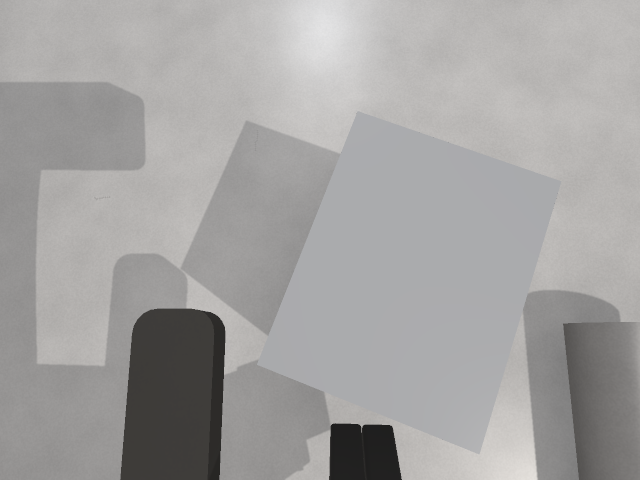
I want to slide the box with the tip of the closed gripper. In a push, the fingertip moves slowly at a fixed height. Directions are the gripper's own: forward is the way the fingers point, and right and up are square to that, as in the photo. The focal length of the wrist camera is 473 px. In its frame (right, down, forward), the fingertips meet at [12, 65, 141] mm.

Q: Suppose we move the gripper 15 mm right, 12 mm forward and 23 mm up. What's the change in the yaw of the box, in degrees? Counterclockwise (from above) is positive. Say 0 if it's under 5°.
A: 20

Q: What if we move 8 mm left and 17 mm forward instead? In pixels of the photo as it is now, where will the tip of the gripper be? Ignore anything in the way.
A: [331, 420]
